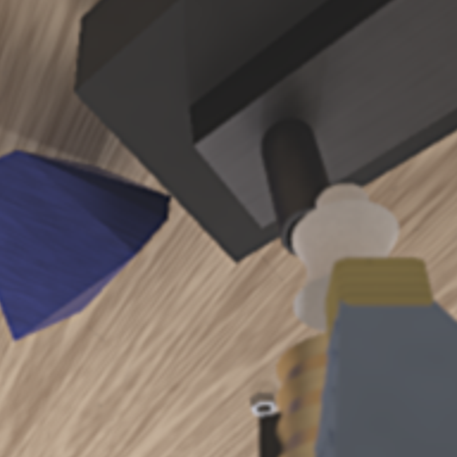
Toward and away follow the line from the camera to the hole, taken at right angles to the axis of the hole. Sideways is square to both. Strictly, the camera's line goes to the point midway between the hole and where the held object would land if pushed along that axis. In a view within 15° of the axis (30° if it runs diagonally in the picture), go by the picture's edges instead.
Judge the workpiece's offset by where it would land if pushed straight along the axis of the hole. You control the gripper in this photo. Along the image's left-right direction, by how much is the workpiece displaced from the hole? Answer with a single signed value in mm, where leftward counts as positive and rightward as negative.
-7 mm

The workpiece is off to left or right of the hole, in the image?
Right

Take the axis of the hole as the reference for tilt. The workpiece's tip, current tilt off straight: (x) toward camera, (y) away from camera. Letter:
x

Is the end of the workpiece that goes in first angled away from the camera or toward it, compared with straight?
toward

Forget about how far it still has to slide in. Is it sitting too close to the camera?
Yes

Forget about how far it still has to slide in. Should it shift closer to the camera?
No

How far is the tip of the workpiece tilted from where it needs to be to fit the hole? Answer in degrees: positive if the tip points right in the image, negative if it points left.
+10.4°

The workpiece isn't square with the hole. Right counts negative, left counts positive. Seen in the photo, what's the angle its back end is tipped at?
10.4°

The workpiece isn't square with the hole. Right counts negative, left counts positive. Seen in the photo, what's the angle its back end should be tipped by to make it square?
-10.4°
